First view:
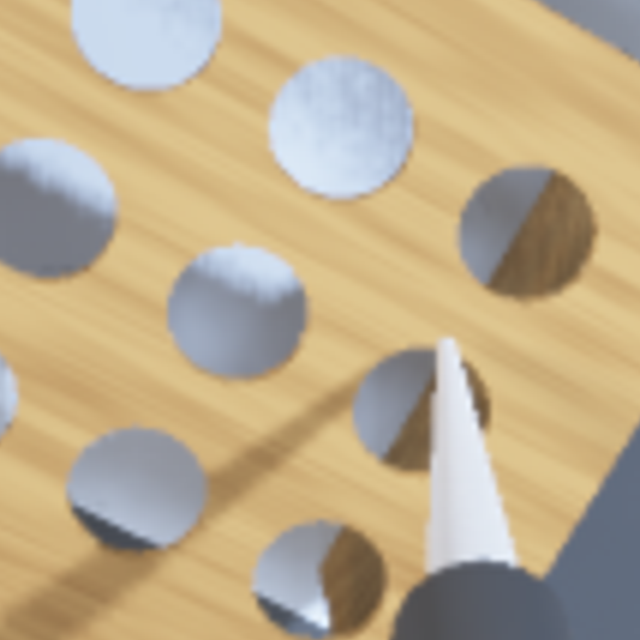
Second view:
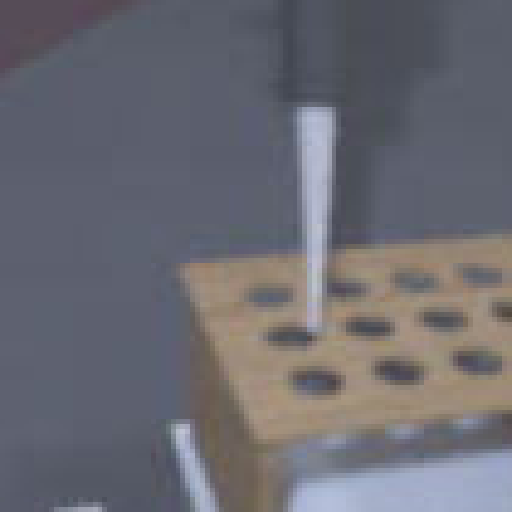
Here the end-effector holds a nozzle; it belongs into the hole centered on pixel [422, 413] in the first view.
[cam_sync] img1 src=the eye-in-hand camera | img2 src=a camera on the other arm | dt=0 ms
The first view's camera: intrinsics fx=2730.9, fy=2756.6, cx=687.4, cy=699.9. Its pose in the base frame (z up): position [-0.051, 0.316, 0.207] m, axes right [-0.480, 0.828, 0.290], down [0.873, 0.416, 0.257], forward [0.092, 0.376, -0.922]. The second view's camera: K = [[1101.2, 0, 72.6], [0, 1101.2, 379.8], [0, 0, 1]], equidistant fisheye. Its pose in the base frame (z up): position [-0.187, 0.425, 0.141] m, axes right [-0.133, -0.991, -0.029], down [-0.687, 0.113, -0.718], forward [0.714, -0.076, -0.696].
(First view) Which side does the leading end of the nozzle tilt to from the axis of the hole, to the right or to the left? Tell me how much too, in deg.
Right, 6°
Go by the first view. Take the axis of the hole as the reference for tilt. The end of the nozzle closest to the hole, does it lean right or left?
It leans right.
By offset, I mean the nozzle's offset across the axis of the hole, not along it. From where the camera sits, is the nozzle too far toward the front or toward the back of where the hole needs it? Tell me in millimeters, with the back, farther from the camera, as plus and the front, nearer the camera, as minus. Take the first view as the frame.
-5.9 mm
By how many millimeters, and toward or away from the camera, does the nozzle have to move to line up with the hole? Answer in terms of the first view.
5.9 mm away from the camera.
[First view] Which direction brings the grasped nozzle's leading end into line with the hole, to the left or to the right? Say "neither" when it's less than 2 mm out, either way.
Left
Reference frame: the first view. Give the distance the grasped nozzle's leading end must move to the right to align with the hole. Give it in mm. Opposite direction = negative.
-3.4
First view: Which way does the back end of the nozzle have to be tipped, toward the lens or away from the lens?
Toward the lens
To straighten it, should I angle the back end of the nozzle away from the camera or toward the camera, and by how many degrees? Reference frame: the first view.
Toward the camera, 5 degrees
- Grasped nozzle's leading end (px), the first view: [446, 345]
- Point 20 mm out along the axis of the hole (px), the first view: [453, 507]
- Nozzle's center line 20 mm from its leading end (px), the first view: [460, 467]
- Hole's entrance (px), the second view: [291, 334]
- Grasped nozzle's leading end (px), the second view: [313, 330]
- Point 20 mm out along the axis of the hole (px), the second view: [296, 238]
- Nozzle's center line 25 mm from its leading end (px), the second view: [315, 197]
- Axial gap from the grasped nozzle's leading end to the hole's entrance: 4.2 mm
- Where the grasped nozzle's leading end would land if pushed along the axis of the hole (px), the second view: [312, 350]
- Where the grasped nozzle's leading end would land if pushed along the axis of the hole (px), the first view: [439, 327]
